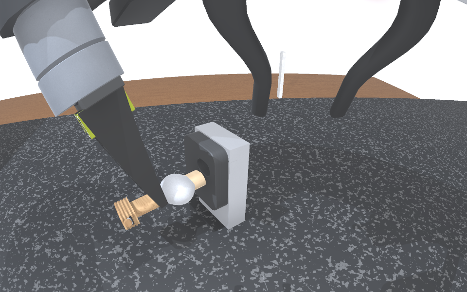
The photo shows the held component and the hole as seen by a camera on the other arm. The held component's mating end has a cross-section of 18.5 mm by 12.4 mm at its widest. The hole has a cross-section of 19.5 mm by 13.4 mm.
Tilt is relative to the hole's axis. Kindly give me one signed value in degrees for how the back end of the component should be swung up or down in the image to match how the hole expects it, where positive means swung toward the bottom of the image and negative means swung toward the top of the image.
-4.5°

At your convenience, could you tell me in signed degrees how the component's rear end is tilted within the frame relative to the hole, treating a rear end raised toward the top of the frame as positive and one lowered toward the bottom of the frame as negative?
-4.5°

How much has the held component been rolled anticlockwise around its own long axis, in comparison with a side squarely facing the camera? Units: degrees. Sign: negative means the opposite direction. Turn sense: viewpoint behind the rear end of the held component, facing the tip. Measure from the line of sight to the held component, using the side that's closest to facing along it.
-24.2

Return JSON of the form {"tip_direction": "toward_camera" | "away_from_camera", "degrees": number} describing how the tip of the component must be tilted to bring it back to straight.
{"tip_direction": "away_from_camera", "degrees": 5.4}

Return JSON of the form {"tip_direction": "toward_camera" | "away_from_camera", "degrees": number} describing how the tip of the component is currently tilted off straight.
{"tip_direction": "toward_camera", "degrees": 5.4}

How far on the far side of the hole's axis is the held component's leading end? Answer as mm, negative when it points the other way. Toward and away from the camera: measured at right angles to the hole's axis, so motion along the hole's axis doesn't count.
+7.9

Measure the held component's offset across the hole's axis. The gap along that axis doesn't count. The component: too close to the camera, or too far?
Too far

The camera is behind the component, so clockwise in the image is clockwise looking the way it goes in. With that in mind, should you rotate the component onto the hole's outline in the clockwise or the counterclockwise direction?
Rotate it in the clockwise direction.

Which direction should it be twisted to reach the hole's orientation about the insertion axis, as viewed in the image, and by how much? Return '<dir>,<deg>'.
clockwise,16.9

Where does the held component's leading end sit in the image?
(200, 177)

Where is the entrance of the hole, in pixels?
(203, 167)

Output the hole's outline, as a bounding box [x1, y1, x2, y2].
[197, 158, 209, 176]

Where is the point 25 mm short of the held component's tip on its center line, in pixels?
(174, 190)

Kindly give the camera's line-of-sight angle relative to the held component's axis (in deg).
71.8

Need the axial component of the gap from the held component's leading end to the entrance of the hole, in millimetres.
2.0

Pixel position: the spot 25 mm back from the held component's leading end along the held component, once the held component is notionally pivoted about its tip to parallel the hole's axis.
(174, 187)
